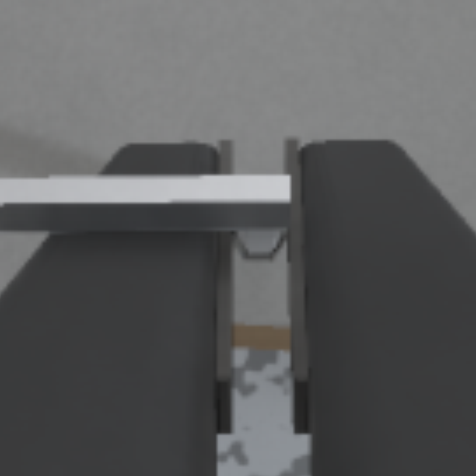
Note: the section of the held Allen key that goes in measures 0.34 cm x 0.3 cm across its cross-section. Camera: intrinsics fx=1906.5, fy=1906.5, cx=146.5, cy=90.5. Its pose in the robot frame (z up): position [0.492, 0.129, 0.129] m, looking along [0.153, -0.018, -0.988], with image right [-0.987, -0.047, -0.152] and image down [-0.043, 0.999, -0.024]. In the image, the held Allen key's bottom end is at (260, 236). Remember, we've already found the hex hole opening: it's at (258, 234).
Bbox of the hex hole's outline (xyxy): [233, 211, 283, 258]
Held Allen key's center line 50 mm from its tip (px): (259, 201)
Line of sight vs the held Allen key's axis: 2.2°
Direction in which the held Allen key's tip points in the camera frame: [0.06, 0.11, 0.99]
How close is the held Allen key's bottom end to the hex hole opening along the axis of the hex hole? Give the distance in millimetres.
Unclear when looking along the axis: about 0 to 6 mm. A side view would settle it.
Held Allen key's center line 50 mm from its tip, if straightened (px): (175, 281)
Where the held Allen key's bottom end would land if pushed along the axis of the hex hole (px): (260, 235)
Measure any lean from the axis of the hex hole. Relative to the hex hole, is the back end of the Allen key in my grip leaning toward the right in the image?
Yes
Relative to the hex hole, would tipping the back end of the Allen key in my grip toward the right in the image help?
No
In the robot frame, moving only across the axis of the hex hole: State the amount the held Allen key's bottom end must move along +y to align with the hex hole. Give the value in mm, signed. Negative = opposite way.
-0.1
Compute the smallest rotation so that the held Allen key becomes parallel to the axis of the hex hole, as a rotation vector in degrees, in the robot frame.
[-5, 5, 0]
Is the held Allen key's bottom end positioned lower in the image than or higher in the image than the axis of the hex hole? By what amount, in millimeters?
Lower, 0.1 mm
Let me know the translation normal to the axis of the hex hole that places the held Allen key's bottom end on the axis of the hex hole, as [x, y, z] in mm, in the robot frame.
[0.1, -0.1, 0.0]
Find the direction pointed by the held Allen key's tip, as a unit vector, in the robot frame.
[0.09, 0.09, -0.99]
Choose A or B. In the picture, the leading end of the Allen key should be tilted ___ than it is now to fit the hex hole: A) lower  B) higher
B
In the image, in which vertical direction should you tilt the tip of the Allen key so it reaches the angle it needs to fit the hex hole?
Up
